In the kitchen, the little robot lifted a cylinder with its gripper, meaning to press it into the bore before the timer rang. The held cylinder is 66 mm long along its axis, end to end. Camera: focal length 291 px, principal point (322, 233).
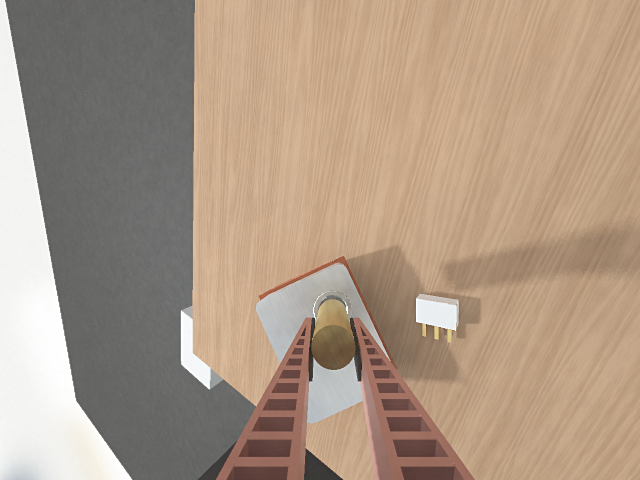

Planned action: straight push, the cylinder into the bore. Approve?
Yes. It's lined up and straight, so push it straight in.

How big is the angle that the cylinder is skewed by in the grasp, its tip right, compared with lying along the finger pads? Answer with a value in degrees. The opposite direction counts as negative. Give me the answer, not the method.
+2

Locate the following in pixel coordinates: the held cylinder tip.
(332, 313)

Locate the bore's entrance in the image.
(332, 310)

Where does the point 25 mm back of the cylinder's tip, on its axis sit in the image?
(332, 323)

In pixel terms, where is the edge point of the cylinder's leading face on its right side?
(347, 313)

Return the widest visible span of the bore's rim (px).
28

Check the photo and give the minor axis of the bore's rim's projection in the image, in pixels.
28

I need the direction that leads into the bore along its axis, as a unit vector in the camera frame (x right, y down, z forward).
[0.03, 0.05, 1.00]

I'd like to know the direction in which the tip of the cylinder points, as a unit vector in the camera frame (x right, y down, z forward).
[0.03, 0.06, 1.00]

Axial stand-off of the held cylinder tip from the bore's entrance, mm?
Can't tell exactly from nearly end-on: roughly 0 to 20 mm. A side view would settle it.

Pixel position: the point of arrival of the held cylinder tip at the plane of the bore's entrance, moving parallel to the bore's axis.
(332, 310)

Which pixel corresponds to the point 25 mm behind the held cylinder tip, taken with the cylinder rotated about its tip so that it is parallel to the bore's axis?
(332, 323)
